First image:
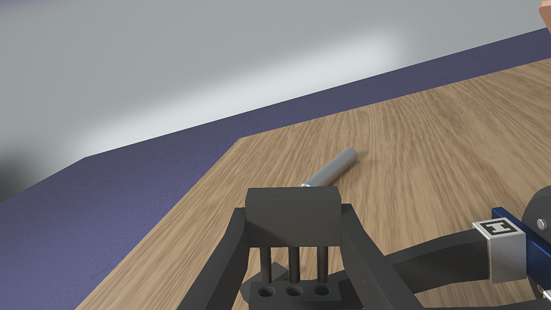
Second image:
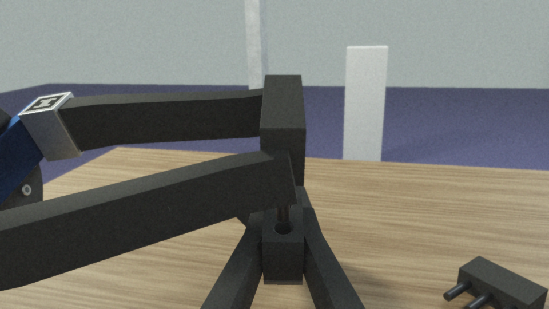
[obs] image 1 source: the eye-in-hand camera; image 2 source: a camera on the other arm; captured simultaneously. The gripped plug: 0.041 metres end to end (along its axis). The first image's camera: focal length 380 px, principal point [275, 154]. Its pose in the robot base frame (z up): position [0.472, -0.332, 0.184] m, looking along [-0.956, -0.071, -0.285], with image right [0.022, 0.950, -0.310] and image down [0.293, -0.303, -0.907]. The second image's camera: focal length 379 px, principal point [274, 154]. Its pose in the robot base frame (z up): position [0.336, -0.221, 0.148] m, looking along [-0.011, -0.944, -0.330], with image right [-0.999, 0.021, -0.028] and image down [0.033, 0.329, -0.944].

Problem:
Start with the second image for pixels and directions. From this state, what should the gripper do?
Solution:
It's lined up and straight, so push it straight in.
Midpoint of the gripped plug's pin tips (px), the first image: [294, 280]
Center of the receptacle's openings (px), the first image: [294, 290]
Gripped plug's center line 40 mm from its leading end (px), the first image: [292, 194]
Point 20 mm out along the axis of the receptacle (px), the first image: [292, 249]
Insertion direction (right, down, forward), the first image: [0.05, 0.96, 0.28]
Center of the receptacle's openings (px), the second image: [283, 204]
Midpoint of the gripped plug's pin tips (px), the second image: [282, 194]
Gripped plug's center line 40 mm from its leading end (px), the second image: [282, 99]
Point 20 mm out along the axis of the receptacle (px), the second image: [283, 162]
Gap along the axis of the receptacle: 5 mm
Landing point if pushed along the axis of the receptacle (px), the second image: [282, 204]
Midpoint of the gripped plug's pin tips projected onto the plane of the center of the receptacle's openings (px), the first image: [295, 290]
